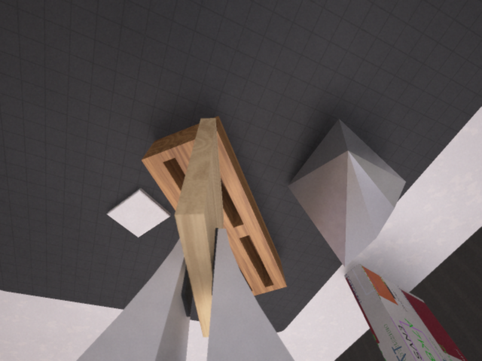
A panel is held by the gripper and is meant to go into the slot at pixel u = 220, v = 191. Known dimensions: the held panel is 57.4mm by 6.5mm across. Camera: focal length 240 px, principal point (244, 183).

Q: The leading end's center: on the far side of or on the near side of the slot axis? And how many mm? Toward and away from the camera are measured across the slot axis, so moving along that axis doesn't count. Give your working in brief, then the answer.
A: Leading end at (213, 173), slot at (220, 191)
Gap along the axis ≈ 10.6 mm
Pushed straight in, it lands at (214, 164)
Its miss has a component of 26.9 px to the near side
Scale that way ≈ 1.52 px/mm
Offset = 26.9 / 1.52 = 17.7 mm
Answer: near side, 17.7 mm
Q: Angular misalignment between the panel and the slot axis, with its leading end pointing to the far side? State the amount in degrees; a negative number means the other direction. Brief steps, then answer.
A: If it were straight, the panel would be seen about 29° from end-on
It's seen about 32° from end-on
Its rear end leans 32 - 29 = 3° to the far side, so its leading end points to the near side
Answer: -3
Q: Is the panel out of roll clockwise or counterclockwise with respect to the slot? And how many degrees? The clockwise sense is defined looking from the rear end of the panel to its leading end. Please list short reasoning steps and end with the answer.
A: Across its leading end, its midline runs from (207, 173) to (220, 173)
Matched to the slot, that would run from (207, 175) to (219, 171)
So it's rolled about 19° clockwise
Answer: clockwise, 19°
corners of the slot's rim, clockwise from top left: (192, 151), (205, 146), (243, 224), (233, 227)
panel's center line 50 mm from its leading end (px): (206, 251)
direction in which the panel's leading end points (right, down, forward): [-0.06, -0.56, 0.83]
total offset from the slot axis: 18.2 mm
